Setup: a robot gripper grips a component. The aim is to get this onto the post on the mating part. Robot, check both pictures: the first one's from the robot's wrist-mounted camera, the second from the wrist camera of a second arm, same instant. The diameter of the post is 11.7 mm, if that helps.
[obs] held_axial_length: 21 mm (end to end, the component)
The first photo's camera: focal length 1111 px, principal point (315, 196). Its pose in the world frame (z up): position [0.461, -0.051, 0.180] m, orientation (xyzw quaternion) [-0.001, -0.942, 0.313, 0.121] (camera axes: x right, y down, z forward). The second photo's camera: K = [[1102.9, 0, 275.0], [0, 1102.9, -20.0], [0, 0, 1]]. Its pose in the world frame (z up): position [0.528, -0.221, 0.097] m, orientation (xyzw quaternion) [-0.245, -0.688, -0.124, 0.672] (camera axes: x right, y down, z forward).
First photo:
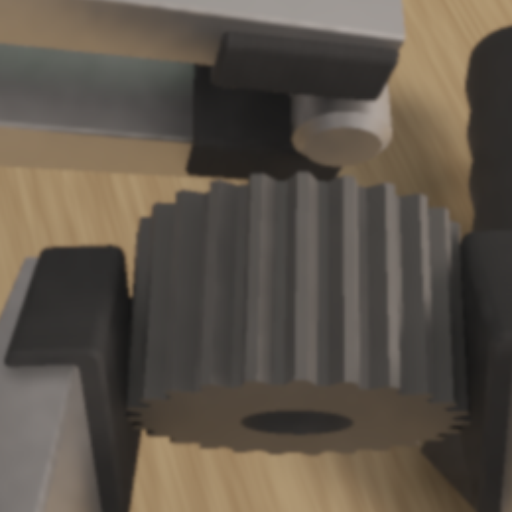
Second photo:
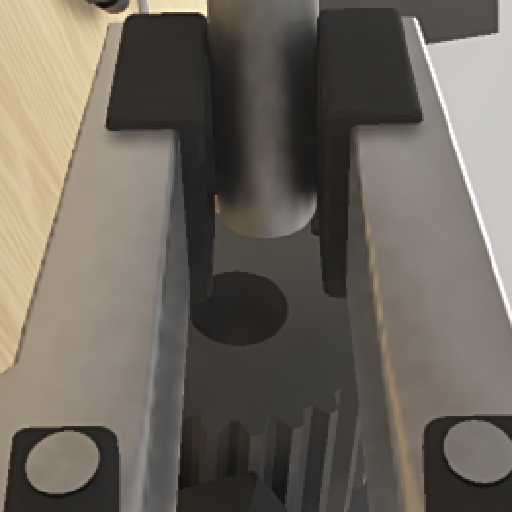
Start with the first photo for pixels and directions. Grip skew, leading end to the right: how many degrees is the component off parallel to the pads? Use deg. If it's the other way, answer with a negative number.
3
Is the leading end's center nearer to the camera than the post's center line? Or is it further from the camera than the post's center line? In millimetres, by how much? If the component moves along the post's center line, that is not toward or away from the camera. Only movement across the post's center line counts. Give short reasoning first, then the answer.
The first photo: leading end at (299, 240), post at (342, 147)
The second photo: leading end at (237, 306), post at (266, 211)
Let g be the gap along the axis, d the offset away from the first photo's camera, and s the offset to the right in the first photo
s ≈ -5.6 mm
In the first photo it looks 10.3 mm out along the axis: 0.87 g + 0.5 d + 0.01 s = 10.3
In the second photo it looks -3.7 mm across the axis (right is positive): -0.97 d + 0.26 s = -3.7
Solving: g = 10.6 mm, d = 2.3 mm
Final answer: further, 2.3 mm
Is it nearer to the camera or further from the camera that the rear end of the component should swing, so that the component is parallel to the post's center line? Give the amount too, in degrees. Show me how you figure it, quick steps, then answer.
If it were straight, the component would be seen about 65° from end-on
It's seen about 69° from end-on
Its rear end leans 69 - 65 = 4° further from the camera, so its leading end points nearer to the camera
Final answer: nearer, 4°
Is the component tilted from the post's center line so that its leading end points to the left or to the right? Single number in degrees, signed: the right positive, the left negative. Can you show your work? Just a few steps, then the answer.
Leading end at (299, 240)
20 mm back along its center line: (297, 414)
If it were straight, that would be at (305, 410)
The difference has a component of 8.8 px to the left
At about 9.36 px/mm, that's 8.8 / 9.36 = 0.9 mm
Its rear end leans asin(0.9 / 20) = 3° that way, so its leading end points to the right
Final answer: 3
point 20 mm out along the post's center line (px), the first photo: (352, 306)
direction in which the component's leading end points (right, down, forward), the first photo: [0.00, -0.92, 0.40]
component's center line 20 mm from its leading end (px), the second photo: (231, 421)
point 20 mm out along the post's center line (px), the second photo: (269, 329)
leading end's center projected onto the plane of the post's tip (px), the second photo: (235, 240)
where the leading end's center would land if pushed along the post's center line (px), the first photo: (295, 159)
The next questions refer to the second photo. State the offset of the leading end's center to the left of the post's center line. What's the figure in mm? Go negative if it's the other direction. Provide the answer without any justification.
3.8
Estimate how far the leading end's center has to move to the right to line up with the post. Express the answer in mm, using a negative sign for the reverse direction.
3.8
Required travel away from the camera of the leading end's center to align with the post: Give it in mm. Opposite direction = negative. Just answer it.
4.7
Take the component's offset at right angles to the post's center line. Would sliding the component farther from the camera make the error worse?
No
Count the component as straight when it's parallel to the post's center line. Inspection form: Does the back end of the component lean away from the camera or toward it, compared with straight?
The back end leans 2° toward the camera.
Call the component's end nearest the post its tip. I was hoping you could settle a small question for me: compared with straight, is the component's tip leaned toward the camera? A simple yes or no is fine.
No
